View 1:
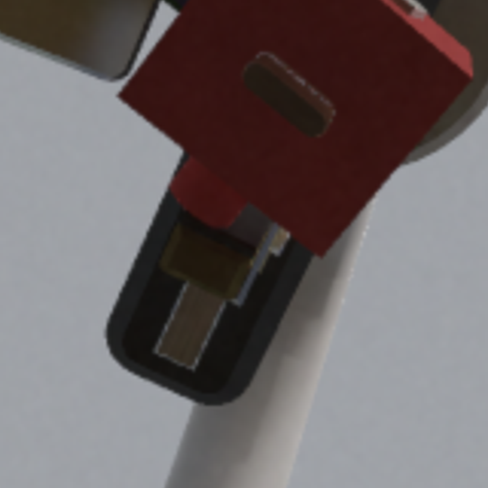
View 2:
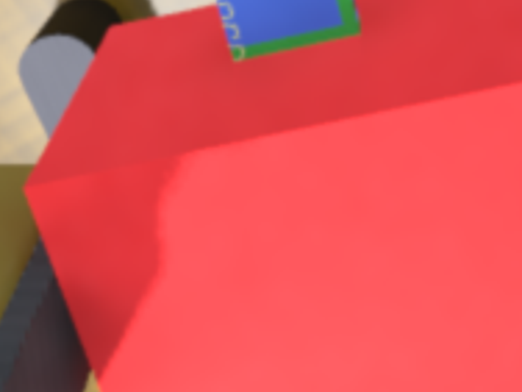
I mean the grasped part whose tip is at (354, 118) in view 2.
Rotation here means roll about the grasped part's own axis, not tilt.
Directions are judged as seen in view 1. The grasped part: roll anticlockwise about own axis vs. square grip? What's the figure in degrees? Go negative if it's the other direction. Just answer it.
-13
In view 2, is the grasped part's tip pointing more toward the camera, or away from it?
Away
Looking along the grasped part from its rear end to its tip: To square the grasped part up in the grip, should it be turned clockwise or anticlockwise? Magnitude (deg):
13 deg clockwise
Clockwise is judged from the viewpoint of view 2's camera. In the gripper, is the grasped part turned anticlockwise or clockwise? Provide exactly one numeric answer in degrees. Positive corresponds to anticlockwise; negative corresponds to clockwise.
13
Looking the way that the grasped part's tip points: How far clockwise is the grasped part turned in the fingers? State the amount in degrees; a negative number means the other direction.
-13
